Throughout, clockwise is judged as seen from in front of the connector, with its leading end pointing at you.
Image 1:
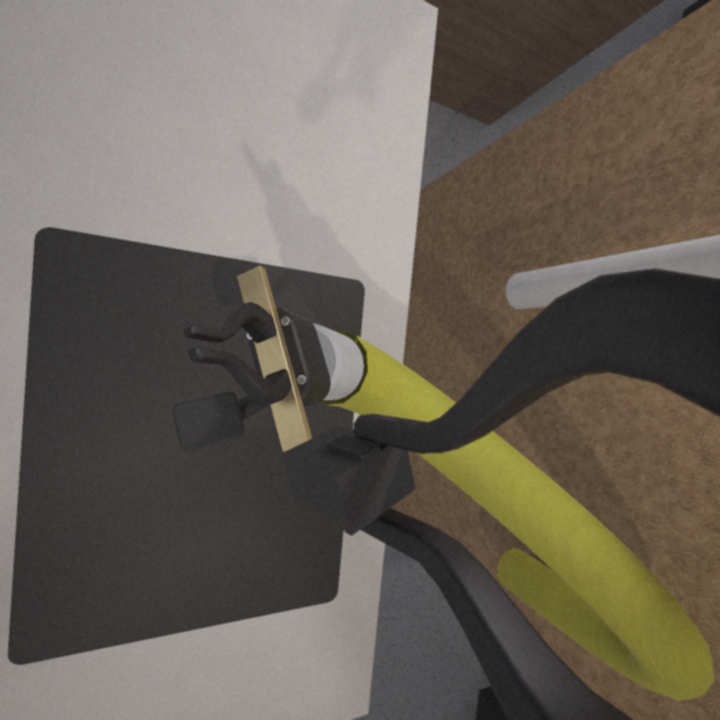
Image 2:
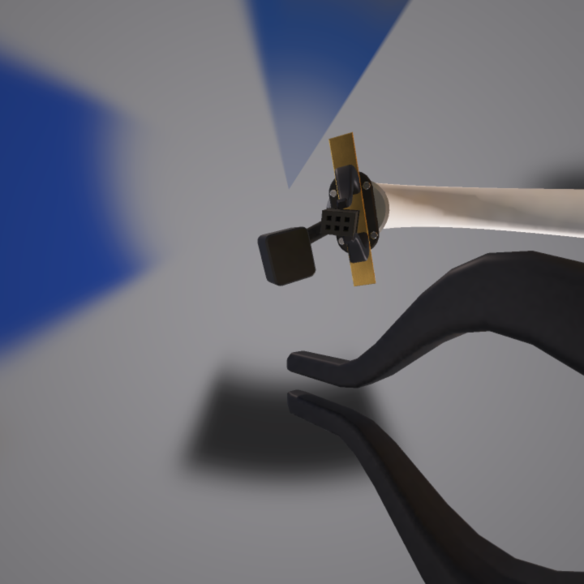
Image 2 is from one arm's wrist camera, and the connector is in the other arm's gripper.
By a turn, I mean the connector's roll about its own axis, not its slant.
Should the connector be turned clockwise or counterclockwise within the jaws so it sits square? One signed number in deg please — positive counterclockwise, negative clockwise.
+16.3
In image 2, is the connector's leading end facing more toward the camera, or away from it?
Toward
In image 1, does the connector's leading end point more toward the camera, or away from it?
Away
